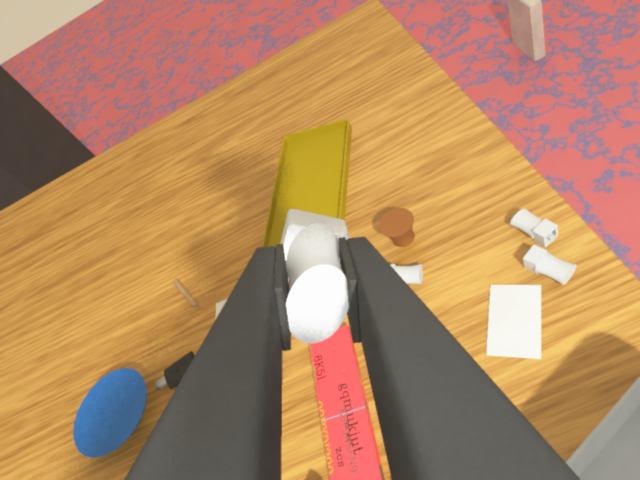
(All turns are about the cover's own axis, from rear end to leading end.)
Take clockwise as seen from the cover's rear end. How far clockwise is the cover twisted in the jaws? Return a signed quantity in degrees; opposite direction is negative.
19
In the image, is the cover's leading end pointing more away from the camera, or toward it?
away
